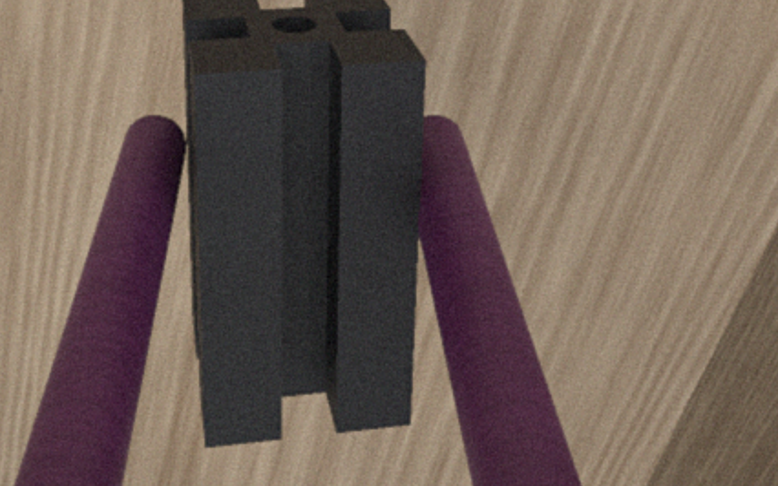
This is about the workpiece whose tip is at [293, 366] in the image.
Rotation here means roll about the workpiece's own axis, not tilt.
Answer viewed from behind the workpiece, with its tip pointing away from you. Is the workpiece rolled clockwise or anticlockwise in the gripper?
anticlockwise

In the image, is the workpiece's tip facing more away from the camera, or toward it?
away
